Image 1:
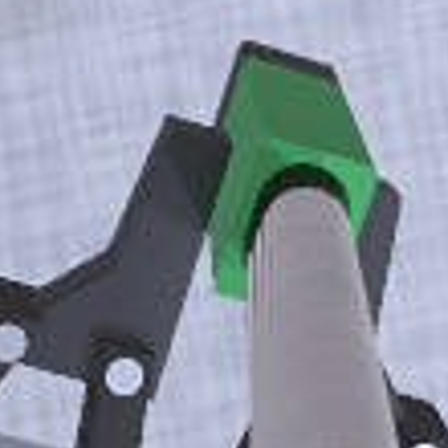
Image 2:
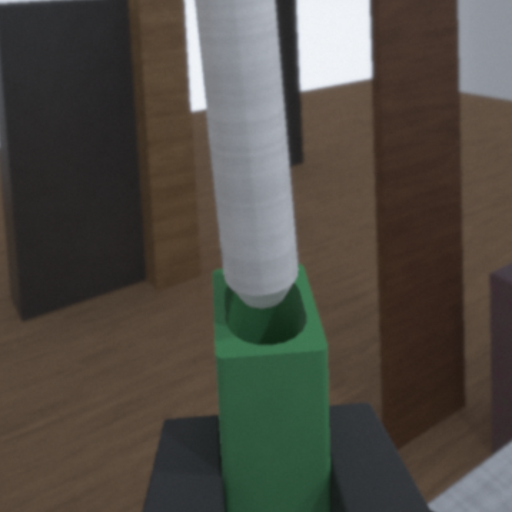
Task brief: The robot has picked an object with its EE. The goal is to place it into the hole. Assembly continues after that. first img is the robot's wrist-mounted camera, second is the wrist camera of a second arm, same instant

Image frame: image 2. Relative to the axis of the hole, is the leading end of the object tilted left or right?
Right
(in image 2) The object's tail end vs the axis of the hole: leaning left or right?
Left
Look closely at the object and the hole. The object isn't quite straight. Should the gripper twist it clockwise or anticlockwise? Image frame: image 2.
anticlockwise
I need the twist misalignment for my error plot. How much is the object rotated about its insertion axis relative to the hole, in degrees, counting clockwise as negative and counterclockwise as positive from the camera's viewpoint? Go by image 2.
-2°
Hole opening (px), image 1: (296, 230)
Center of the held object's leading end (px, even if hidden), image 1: (296, 240)
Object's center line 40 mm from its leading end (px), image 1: (315, 394)
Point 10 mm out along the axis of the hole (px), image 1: (304, 263)
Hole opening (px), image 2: (264, 305)
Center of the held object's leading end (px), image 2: (262, 287)
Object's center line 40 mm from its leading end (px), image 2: (235, 9)
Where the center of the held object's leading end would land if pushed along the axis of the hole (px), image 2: (263, 306)
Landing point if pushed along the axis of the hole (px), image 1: (294, 231)
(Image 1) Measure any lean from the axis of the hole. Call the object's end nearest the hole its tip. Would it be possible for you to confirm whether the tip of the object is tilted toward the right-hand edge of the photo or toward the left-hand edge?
It is tilted toward the right-hand edge.
